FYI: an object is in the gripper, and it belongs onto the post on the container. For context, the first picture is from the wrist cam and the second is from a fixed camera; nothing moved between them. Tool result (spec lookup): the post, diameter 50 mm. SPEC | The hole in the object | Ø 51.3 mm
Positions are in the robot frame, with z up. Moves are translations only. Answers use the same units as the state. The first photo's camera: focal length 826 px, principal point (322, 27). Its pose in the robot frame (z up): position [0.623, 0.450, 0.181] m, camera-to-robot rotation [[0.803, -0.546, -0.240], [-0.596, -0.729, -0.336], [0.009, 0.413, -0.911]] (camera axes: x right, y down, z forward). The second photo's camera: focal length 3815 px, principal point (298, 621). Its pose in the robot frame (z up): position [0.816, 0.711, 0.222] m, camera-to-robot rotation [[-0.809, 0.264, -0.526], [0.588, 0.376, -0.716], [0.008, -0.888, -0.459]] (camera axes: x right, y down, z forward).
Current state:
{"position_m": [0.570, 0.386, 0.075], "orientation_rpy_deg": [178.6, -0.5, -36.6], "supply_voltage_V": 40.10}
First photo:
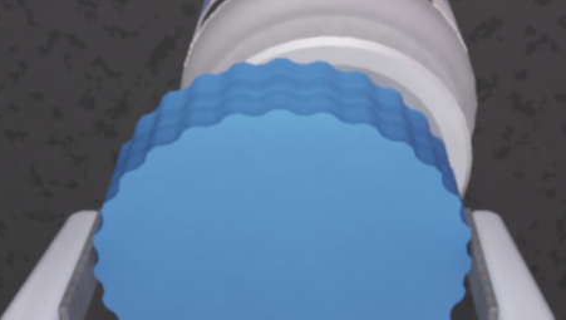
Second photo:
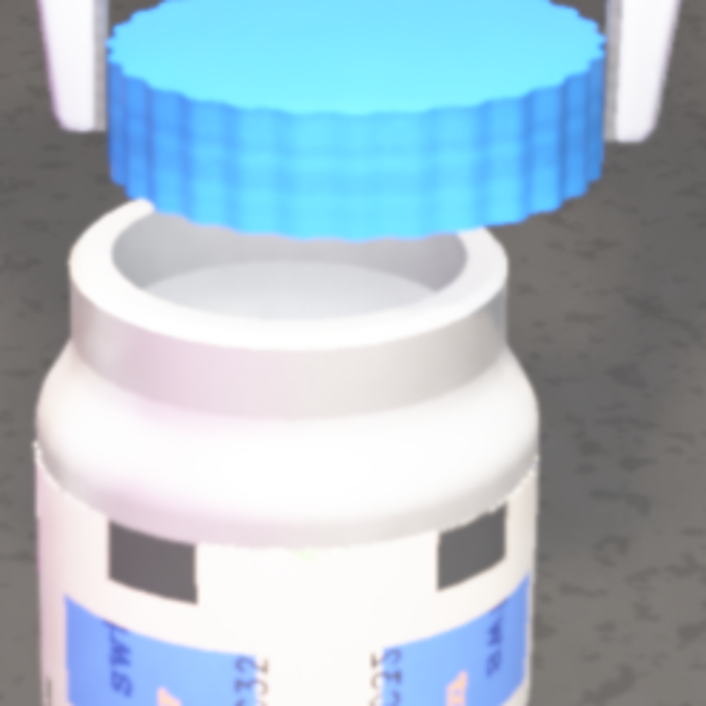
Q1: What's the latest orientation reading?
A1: [178.6, -0.5, -36.6]

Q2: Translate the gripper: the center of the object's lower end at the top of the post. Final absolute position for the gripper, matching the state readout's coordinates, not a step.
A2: [0.576, 0.381, 0.064]

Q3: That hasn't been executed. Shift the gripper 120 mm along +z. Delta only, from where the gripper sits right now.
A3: [0.000, 0.000, 0.120]
